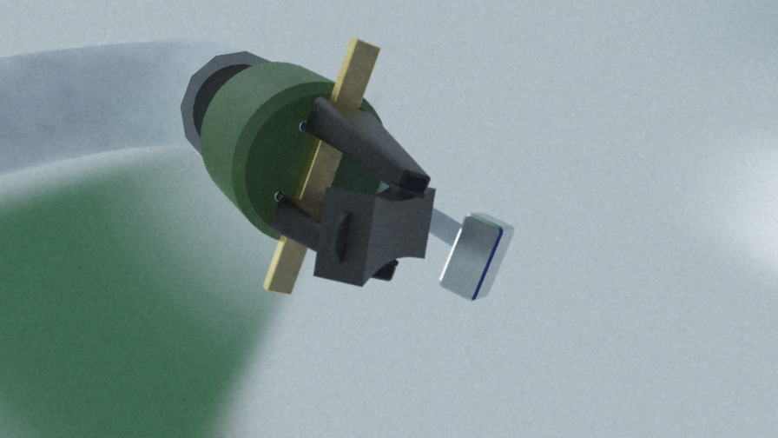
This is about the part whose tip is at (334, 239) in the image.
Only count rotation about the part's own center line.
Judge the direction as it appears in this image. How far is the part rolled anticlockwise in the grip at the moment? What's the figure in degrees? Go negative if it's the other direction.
+12
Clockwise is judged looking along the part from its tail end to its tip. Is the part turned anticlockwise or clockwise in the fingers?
clockwise
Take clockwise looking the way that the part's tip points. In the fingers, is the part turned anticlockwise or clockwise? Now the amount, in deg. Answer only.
clockwise, 12°
